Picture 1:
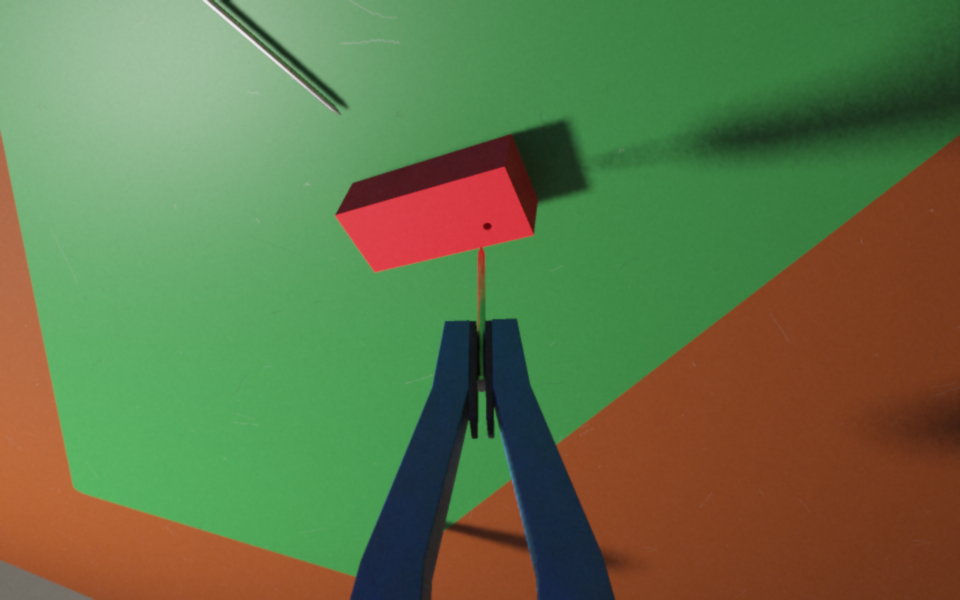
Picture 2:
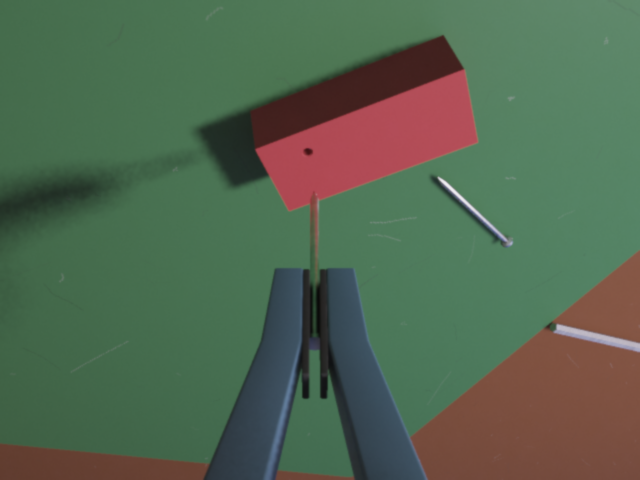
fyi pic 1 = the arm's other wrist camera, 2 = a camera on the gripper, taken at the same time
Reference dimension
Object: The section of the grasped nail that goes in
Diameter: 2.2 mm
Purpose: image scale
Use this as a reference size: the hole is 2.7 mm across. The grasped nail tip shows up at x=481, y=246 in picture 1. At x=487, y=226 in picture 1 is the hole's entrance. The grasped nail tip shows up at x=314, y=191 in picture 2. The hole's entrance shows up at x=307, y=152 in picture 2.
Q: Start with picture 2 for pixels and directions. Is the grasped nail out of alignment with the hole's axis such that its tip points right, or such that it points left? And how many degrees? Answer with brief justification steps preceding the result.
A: Tip at x=314, y=191
30 mm back along its center line: x=314, y=274
If it were straight, that would be at x=332, y=274
The difference has a component of 17.8 px left
At about 4.27 px/mm, that's 17.8 / 4.27 = 4.2 mm
Its back end leans asin(4.2 / 30) = 8° that way, so its tip points right
So: 8 degrees right
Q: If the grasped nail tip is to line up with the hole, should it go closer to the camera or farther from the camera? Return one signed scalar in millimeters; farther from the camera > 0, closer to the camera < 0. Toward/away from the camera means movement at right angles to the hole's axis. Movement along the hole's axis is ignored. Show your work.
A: Picture 2: tip at x=314, y=191, hole at x=307, y=152
Picture 1: tip at x=481, y=246, hole at x=487, y=226
Let g be the gap along the axis, d the offset away from picture 2's camera, and s the offset to the right in picture 2
s ≈ -0.5 mm
In picture 2 it looks 10.5 mm out along the axis: 0.62 g + 0.79 d = 10.5
In picture 1 it looks 6.1 mm out along the axis: 0.62 g - 0.72 d + 0.29 s = 6.1
Solving: g = 13.3 mm, d = 2.8 mm
So: -2.8
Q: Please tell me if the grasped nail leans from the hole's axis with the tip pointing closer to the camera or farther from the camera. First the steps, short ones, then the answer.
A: If it were straight, the grasped nail would be seen about 42° from end-on
It's seen about 40° from end-on
Its back end leans 42 - 40 = 2° closer to the camera, so its tip points farther from the camera
So: Farther
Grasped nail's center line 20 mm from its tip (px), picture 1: x=481, y=295
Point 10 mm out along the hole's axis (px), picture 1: x=483, y=247
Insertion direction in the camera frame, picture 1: [0.14, -0.71, 0.69]
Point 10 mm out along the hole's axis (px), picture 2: x=312, y=175
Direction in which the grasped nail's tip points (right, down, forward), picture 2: [0.00, -0.72, 0.70]
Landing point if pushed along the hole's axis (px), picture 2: x=307, y=160
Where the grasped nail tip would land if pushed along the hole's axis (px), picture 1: x=487, y=219
